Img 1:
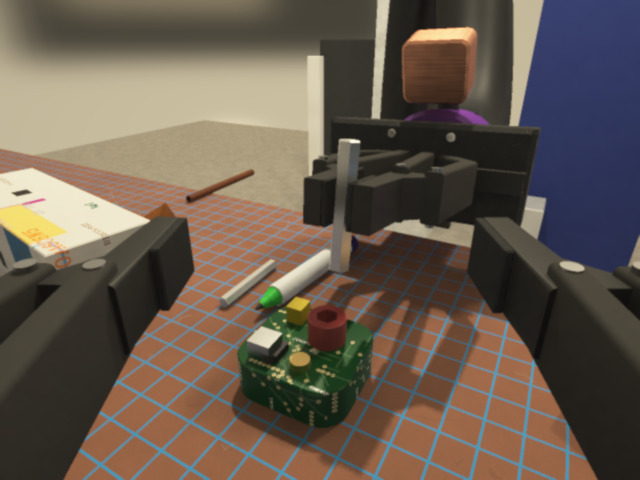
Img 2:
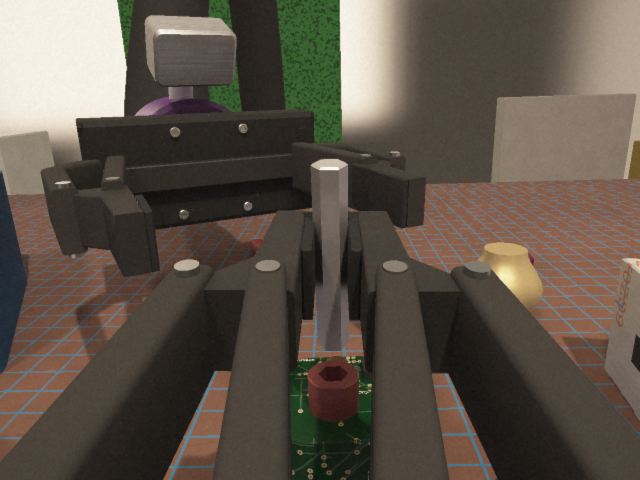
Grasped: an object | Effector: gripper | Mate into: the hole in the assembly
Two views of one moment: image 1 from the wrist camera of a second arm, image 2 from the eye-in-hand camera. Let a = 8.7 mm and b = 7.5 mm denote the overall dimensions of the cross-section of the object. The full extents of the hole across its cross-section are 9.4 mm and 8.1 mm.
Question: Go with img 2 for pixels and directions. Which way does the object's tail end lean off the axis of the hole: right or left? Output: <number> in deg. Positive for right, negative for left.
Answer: 0
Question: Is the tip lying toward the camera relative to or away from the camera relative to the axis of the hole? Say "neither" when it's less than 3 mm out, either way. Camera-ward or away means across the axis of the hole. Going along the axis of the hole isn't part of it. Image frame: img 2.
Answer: toward
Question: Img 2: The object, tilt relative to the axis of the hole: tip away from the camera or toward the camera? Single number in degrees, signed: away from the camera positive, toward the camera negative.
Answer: 8
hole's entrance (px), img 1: (327, 315)
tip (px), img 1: (338, 269)
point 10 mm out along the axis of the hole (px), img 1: (327, 295)
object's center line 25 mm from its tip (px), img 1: (343, 210)
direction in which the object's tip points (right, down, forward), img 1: [-0.07, 0.95, 0.31]
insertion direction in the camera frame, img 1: [0.00, 0.90, 0.43]
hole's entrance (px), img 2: (333, 373)
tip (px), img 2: (333, 343)
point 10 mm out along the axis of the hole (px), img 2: (332, 344)
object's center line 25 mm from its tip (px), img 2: (331, 264)
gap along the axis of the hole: 16.3 mm
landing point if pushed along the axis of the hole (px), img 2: (334, 394)
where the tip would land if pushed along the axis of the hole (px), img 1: (337, 302)
